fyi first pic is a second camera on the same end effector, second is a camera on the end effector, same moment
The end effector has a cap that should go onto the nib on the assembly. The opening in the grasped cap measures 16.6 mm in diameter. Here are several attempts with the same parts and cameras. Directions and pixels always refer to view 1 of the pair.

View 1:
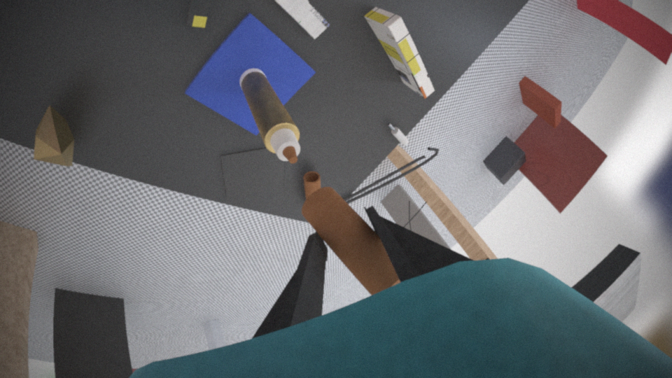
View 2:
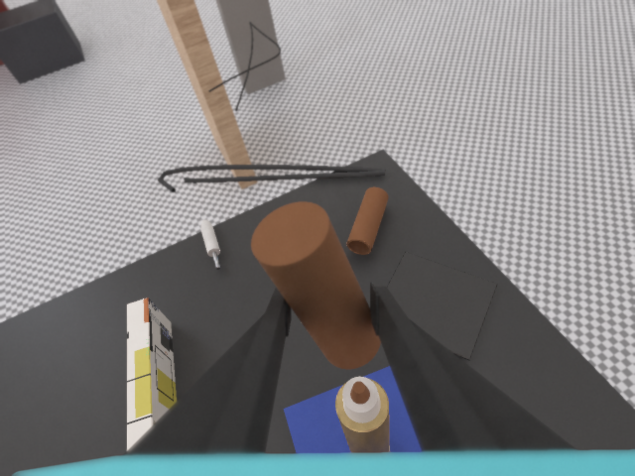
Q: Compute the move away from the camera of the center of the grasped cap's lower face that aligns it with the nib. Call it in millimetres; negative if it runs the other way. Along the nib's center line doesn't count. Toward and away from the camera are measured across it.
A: -6.2
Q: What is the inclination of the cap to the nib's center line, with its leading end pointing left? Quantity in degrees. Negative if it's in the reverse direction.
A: +11
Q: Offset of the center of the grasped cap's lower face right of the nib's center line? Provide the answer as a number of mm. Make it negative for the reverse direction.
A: +0.9
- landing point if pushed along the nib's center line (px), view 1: (298, 166)
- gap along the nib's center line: 29.2 mm

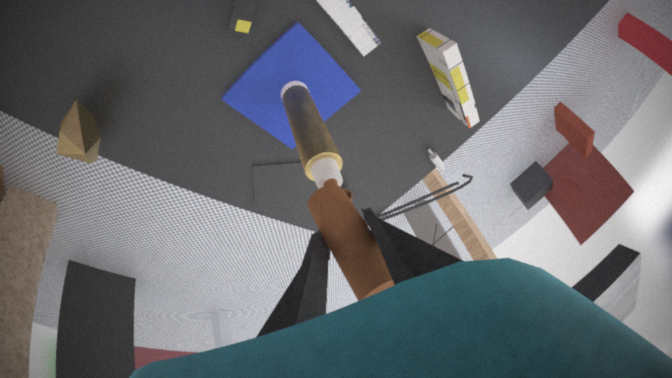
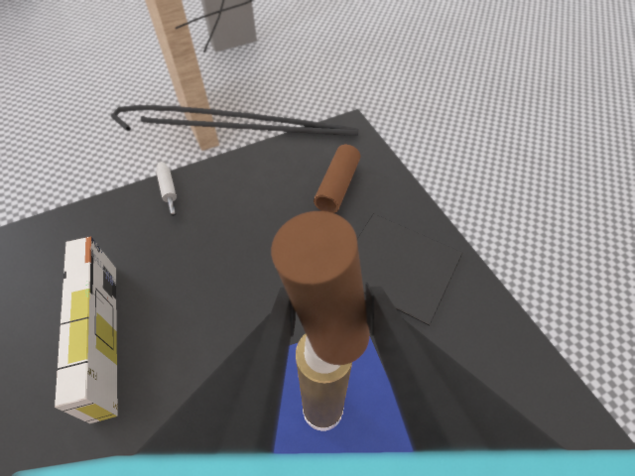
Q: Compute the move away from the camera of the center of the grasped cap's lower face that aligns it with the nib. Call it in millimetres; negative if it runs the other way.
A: +1.2
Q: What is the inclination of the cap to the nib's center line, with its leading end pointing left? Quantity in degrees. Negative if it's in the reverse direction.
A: +8
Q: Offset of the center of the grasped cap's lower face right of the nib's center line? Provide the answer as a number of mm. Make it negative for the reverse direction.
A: -5.2
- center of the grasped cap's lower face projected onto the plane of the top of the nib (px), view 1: (325, 197)
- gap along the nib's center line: 1.6 mm

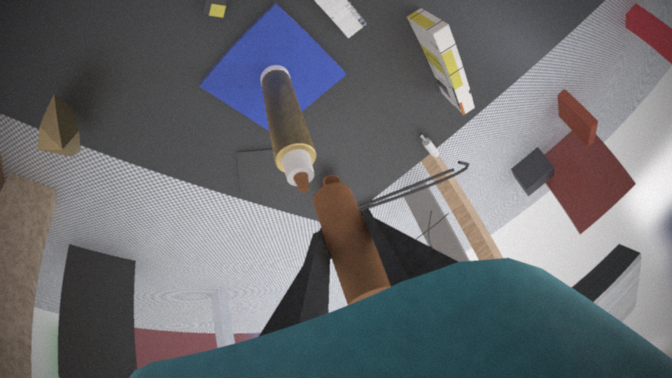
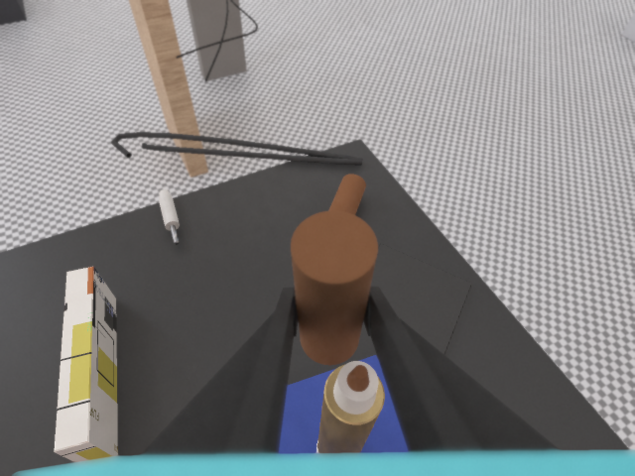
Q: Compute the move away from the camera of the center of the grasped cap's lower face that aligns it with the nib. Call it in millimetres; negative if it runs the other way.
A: -9.7
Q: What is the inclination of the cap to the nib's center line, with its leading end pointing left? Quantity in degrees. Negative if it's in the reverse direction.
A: +1
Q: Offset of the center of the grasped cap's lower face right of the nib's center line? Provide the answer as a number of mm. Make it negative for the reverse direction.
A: +12.2
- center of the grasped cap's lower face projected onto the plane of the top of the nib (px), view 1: (330, 193)
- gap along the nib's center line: 2.2 mm

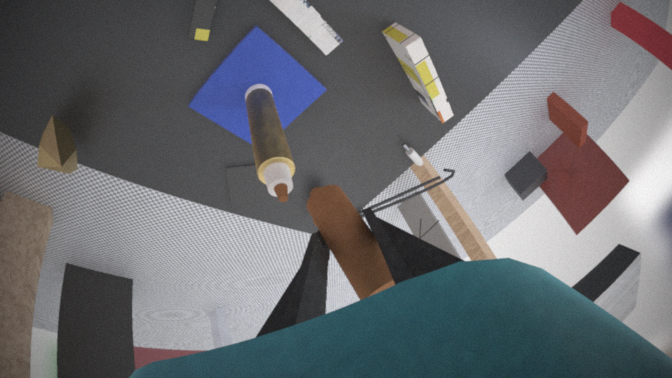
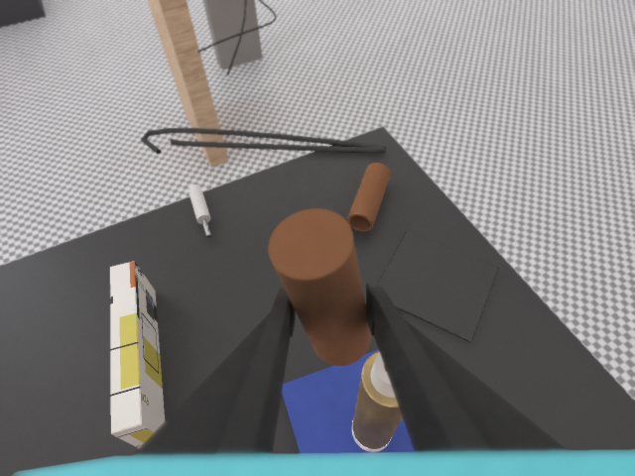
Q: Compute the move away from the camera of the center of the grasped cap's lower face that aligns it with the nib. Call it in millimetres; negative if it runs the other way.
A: +0.1
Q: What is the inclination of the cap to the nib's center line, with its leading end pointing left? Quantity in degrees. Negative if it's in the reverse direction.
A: +8
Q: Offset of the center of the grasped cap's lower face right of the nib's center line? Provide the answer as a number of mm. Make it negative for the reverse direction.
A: +20.4
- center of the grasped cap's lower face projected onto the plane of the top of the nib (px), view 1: (319, 187)
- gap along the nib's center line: 8.9 mm
